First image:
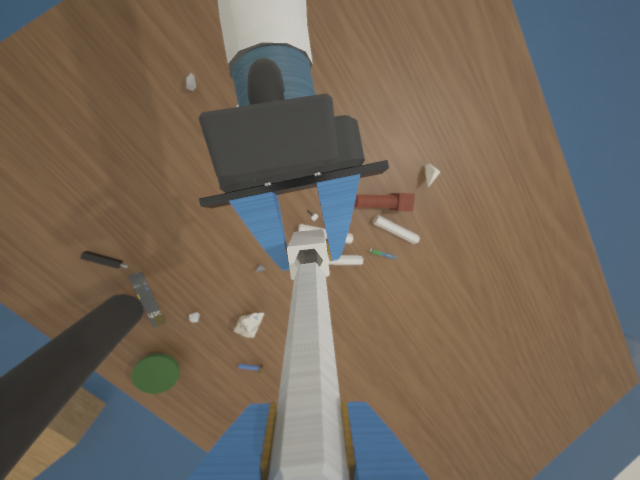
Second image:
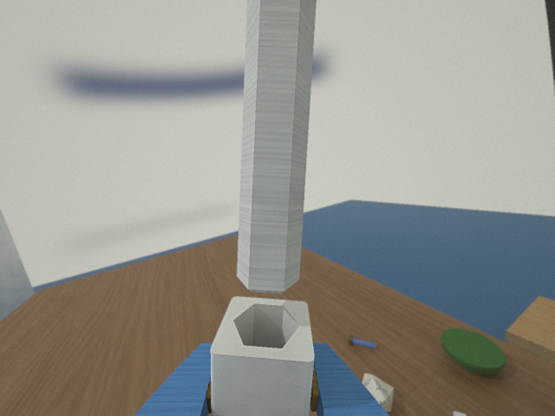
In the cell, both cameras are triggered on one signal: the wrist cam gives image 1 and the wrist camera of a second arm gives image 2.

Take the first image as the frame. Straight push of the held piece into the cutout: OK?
No. Swing the held piece's rear end 6.5 degrees nearer to the camera, pivoting on its tip. Move the held piece 1 mm to the left and 5 mm nearer to the camera. Then push it straight in.
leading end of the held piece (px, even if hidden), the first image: [309, 274]
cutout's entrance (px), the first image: [308, 261]
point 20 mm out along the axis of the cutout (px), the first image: [307, 272]
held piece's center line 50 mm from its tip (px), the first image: [309, 329]
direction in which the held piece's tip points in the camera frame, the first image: [-0.03, -0.33, 0.94]
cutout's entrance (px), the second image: [266, 322]
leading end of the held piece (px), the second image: [267, 281]
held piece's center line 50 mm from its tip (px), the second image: [276, 113]
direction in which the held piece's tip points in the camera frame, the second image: [-0.05, 1.00, 0.08]
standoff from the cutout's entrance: 10 mm
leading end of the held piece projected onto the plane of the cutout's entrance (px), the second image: [266, 311]
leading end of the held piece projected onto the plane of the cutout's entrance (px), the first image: [310, 269]
